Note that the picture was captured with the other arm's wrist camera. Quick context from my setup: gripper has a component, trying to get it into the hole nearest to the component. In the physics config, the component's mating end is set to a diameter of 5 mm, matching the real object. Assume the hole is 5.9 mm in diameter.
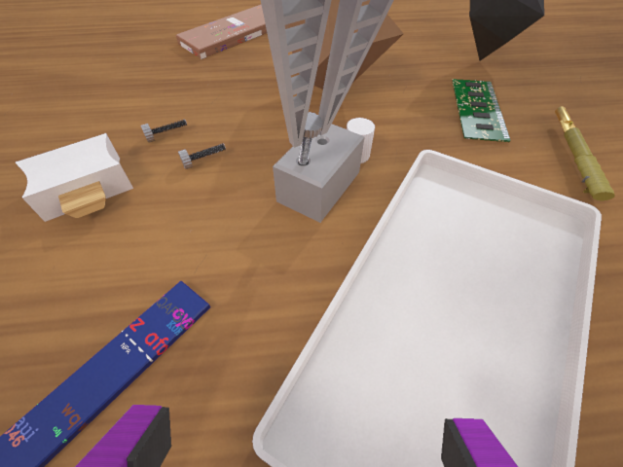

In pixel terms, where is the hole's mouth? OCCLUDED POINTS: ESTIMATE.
(303, 160)

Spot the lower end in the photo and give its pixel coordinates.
(302, 161)

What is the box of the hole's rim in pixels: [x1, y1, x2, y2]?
[297, 157, 308, 164]

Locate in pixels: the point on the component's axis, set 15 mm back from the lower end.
(306, 141)

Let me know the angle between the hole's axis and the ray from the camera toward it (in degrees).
49

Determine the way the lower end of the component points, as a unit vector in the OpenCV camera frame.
[-0.14, 0.46, 0.88]

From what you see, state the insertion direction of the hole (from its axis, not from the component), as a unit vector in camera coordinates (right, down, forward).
[-0.01, 0.60, 0.80]

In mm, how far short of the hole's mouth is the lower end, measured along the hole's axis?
1.3 mm

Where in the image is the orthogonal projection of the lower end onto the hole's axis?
(303, 159)

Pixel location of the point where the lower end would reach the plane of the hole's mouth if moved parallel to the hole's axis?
(302, 162)

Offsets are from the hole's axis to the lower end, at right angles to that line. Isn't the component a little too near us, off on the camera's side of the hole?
Yes

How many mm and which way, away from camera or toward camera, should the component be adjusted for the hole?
1.6 mm away from the camera.

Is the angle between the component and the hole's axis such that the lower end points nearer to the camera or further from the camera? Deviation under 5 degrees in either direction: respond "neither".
Further

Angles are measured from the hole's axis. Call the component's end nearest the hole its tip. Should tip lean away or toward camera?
toward

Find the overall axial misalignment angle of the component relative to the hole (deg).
12
